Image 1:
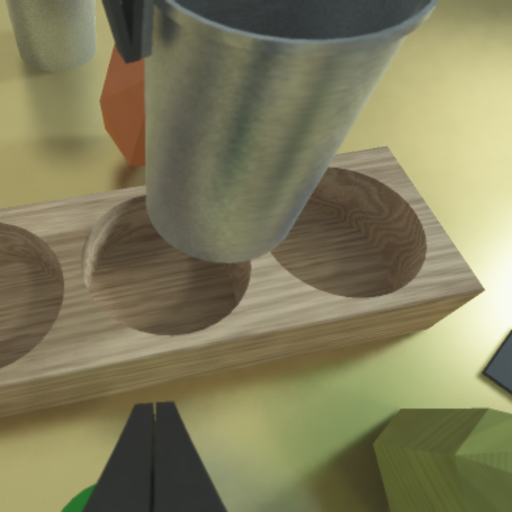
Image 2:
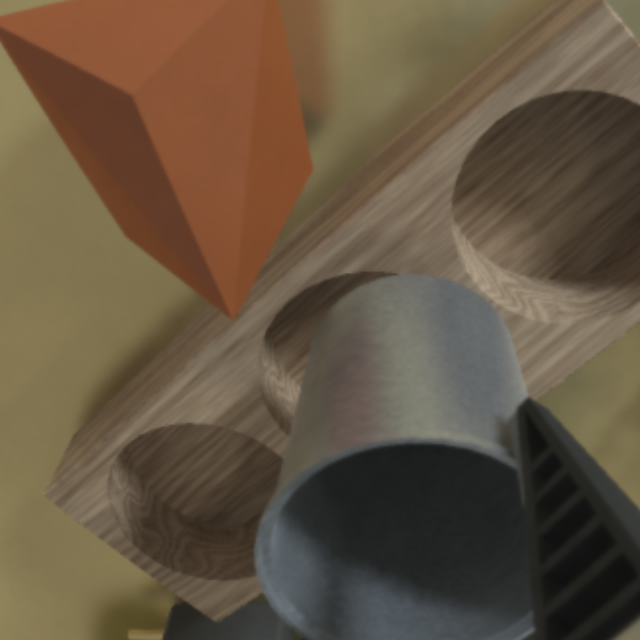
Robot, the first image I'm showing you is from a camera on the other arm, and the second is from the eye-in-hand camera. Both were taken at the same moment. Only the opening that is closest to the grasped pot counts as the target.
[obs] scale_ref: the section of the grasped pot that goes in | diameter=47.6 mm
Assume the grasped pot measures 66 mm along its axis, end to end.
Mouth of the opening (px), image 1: [165, 258]
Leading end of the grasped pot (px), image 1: [219, 201]
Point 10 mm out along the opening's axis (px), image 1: [168, 241]
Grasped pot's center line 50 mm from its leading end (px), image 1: [262, 42]
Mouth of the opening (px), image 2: [373, 376]
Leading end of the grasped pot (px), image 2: [412, 367]
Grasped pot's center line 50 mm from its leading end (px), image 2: [415, 508]
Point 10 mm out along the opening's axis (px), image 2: [372, 398]
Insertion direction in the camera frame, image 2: [0.03, -0.45, 0.89]
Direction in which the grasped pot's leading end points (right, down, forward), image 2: [0.03, -0.45, 0.89]
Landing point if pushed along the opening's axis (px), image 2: [410, 324]
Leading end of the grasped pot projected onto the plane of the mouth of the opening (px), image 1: [209, 239]
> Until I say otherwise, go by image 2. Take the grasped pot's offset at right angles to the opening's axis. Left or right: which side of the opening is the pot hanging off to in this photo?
right
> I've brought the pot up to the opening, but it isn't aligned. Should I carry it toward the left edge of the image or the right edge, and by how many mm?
The left edge, 9.4 mm
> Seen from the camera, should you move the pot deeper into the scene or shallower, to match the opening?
Deeper
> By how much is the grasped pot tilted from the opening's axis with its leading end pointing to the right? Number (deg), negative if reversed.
0
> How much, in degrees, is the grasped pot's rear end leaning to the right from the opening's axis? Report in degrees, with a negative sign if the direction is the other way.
0
